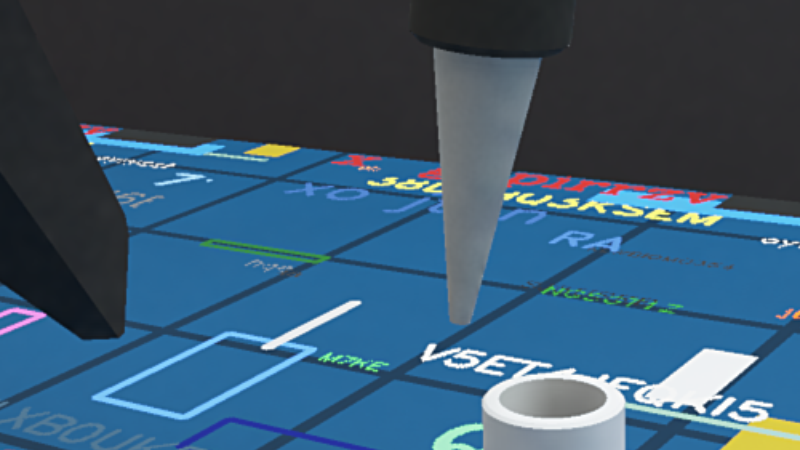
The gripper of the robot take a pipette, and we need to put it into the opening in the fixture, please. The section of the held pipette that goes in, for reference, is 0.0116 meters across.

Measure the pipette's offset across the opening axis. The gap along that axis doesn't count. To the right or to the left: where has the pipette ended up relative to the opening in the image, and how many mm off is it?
To the left, 10 mm
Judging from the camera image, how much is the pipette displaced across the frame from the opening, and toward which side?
10 mm toward the left
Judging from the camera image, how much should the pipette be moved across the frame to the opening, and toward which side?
10 mm toward the right
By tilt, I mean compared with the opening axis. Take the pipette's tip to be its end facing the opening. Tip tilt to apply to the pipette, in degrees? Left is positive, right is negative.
-7°
